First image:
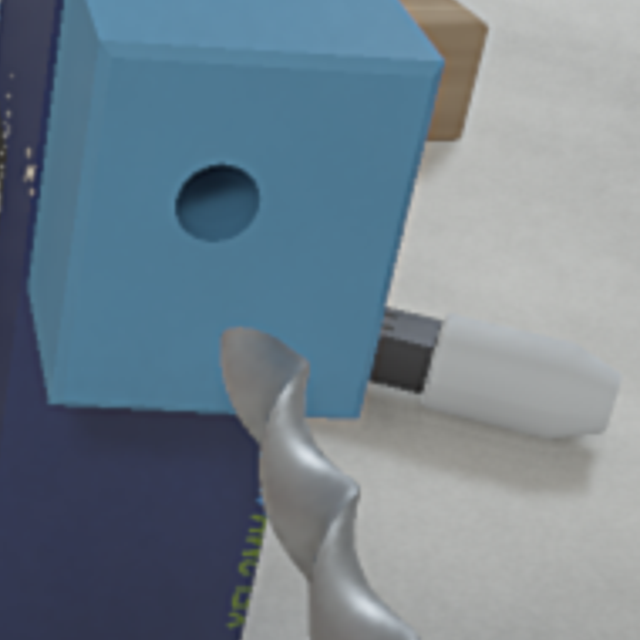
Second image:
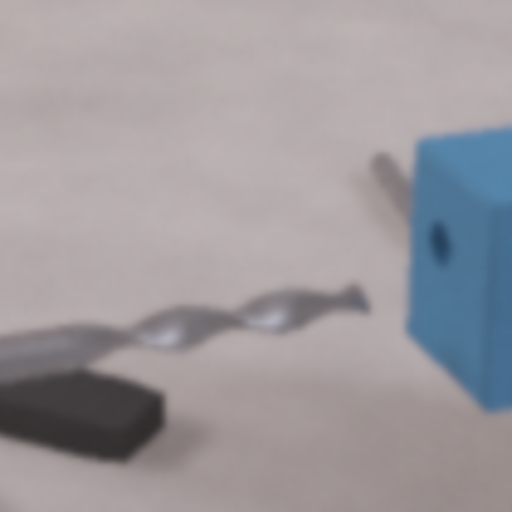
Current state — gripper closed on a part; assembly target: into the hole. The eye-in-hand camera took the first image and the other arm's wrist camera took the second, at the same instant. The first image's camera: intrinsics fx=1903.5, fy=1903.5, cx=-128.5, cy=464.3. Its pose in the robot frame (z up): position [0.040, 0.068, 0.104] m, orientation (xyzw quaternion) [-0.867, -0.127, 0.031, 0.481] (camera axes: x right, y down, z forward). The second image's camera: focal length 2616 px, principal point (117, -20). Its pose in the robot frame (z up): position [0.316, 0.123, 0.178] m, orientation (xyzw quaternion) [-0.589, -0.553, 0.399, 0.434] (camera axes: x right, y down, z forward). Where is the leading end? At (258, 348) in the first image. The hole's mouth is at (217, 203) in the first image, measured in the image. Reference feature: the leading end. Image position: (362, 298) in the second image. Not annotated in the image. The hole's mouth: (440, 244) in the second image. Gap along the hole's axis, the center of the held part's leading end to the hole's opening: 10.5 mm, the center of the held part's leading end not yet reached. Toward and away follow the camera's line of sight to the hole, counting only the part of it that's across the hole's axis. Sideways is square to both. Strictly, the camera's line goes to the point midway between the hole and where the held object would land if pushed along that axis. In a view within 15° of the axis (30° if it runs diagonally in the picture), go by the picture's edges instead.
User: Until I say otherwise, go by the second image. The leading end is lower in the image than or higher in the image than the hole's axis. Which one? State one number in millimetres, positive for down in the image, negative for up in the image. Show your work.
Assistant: Leading end at (362, 298), hole at (440, 244)
Gap along the axis ≈ 10.5 mm
Pushed straight in, it lands at (444, 286)
Its miss has a component of 42.0 px down in the image
Scale that way ≈ 8.68 px/mm
Offset = 42.0 / 8.68 = 4.8 mm
So: +4.8

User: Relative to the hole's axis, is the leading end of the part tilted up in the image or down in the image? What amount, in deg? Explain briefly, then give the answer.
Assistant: Leading end at (362, 298)
30 mm back along its center line: (118, 339)
If it were straight, that would be at (118, 333)
The difference has a component of 5.5 px down in the image
At about 9.07 px/mm, that's 5.5 / 9.07 = 0.6 mm
Its tail end leans asin(0.6 / 30) = 1° that way, so its leading end points up in the image
So: 1° up
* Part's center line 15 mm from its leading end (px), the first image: (309, 489)
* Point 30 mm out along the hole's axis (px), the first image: (317, 454)
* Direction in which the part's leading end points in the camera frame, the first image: [-0.01, -0.56, 0.83]
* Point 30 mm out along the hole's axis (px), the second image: (201, 277)
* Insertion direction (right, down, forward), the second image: [0.94, -0.09, 0.32]
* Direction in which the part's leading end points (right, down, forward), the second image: [0.94, -0.11, 0.31]
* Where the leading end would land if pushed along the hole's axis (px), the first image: (228, 270)

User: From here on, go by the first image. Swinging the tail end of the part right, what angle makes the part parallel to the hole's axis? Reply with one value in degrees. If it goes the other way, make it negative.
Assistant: +1

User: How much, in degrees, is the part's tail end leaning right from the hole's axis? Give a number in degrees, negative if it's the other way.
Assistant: -1

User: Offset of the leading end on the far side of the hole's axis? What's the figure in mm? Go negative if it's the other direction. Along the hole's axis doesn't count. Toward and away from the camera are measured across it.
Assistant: +4.8

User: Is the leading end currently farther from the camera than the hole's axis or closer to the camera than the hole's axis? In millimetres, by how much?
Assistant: 4.8 mm farther
